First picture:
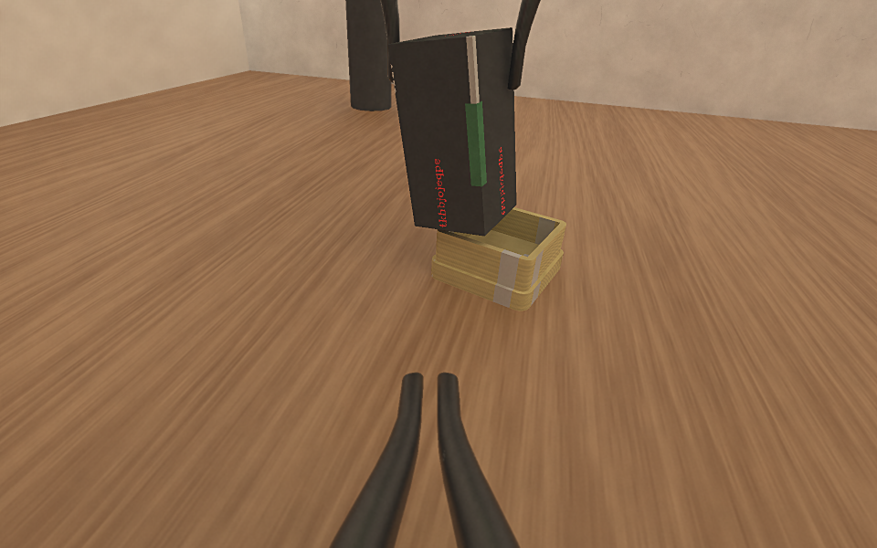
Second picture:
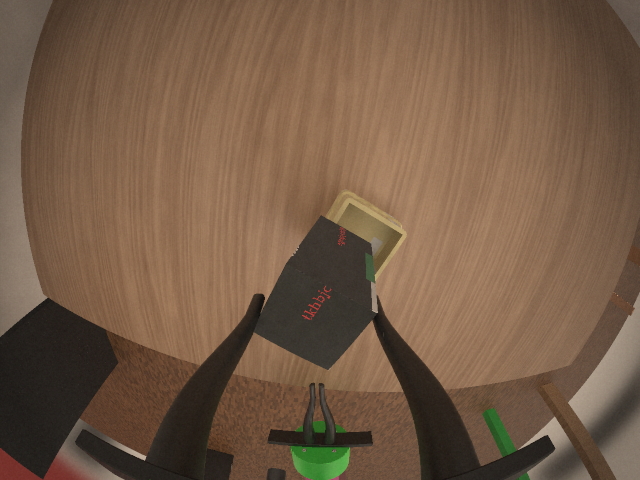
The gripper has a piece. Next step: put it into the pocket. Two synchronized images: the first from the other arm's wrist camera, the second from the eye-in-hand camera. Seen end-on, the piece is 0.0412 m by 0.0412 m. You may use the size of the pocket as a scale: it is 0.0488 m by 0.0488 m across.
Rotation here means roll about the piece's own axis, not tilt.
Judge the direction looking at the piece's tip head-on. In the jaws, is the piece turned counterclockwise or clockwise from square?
Counterclockwise
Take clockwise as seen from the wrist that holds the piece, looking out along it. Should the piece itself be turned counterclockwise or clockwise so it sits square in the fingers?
Counterclockwise
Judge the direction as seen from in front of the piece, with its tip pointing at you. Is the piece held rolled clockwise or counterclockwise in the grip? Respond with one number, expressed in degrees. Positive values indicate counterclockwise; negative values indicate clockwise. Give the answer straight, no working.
28
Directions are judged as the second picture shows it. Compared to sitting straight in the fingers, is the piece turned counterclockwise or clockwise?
Clockwise
